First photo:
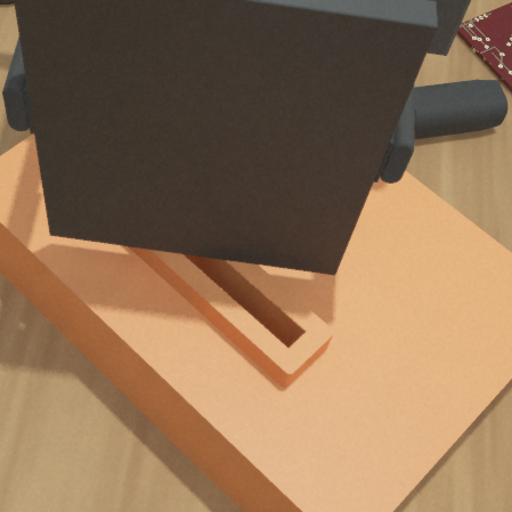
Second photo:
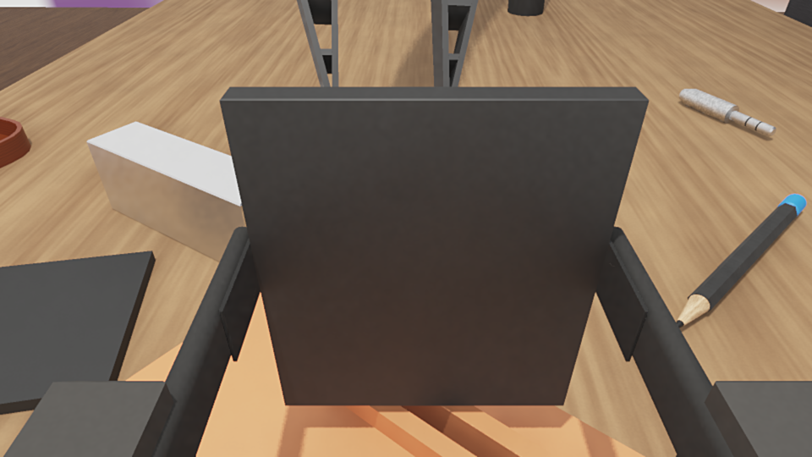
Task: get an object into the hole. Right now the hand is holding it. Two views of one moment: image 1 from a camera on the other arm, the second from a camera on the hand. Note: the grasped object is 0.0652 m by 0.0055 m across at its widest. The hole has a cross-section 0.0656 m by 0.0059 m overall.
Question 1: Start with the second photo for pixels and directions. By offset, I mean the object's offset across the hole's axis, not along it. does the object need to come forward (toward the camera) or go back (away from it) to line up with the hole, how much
forward, 1.4 mm

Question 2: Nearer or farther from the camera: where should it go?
nearer

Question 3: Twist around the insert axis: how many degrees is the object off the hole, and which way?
38°, counterclockwise
